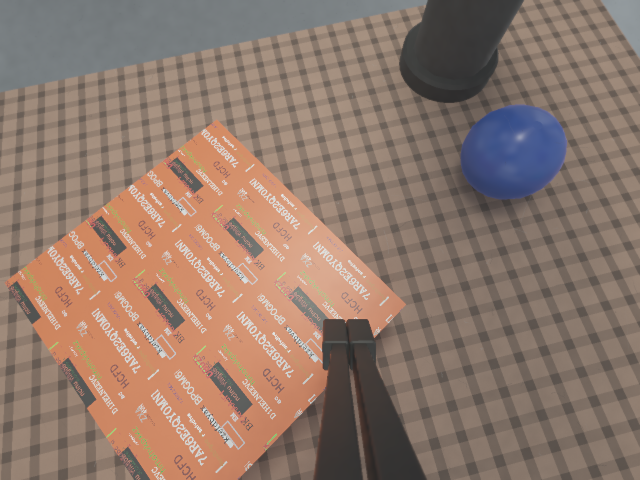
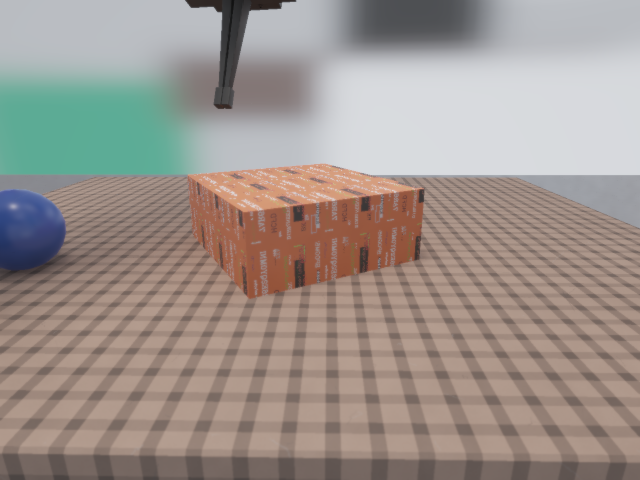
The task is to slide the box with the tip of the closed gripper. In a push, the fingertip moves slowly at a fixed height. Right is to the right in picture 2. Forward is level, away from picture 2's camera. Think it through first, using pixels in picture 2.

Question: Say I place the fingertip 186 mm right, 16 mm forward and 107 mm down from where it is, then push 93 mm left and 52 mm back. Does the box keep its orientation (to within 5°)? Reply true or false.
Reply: Center of mass: (296, 214)
Path: (395, 203) to (313, 215)
Looking along the push, its line passes 1 mm left of the center of mass.
That leaves almost no lever to turn it.
Answer: true
